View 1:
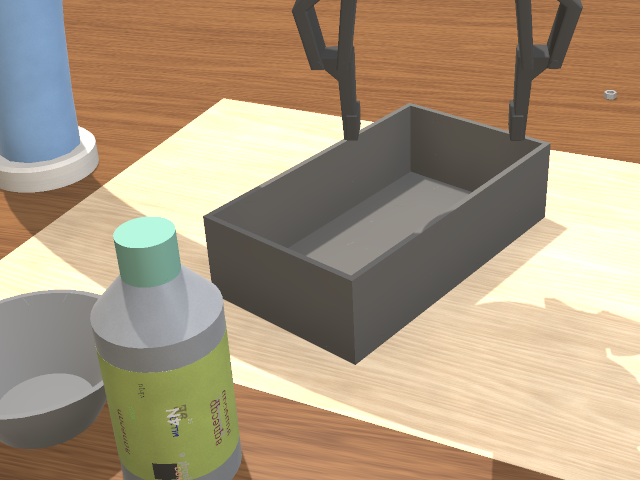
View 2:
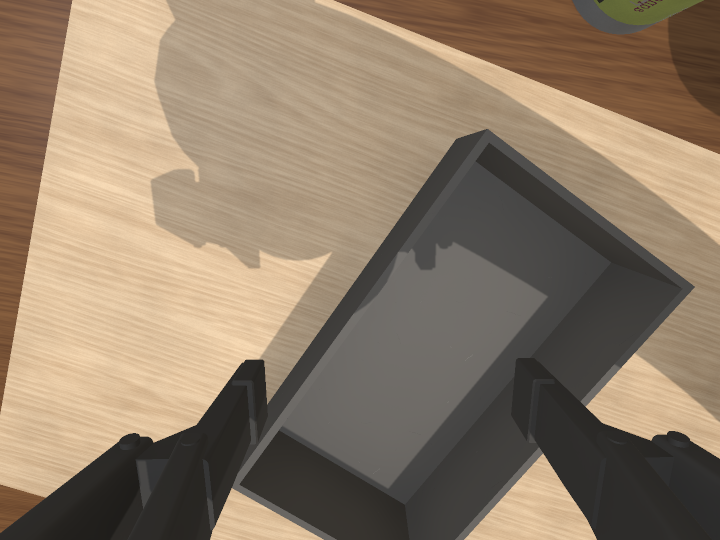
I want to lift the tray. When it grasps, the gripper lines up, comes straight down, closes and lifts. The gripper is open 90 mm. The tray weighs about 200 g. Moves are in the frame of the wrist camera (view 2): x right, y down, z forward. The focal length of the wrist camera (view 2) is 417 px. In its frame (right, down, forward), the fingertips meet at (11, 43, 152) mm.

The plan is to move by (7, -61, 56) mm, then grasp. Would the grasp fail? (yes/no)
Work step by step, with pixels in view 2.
Open fingertips: (306, 235) and (486, 233)
Their height above the table: 37 mm
Way in: clear.
The fingers overlap it by 22 mm from their tips.
Width at the pads: 19 mm
Once gripped, the pads press on it head-on.
Weight: about 200 g
Center of mass: (433, 358), 77 mm horizontally from the middle of where it's gripped
The pads can hold that.
Answer: no

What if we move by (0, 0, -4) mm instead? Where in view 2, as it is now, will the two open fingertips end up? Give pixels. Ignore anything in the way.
(264, 391) and (517, 390)

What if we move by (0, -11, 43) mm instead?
(287, 338) and (479, 337)
